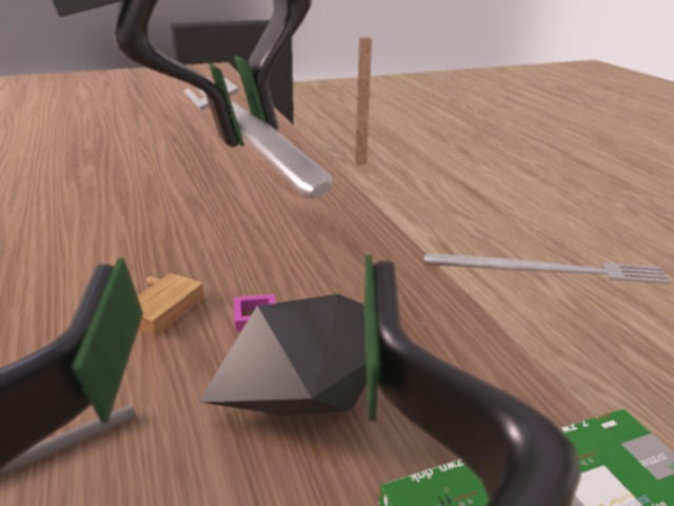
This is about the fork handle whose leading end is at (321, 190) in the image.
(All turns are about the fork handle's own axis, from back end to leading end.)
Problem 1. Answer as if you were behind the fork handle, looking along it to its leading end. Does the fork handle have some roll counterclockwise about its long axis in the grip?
no
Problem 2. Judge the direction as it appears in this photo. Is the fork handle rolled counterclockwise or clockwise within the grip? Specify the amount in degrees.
9.2° counterclockwise
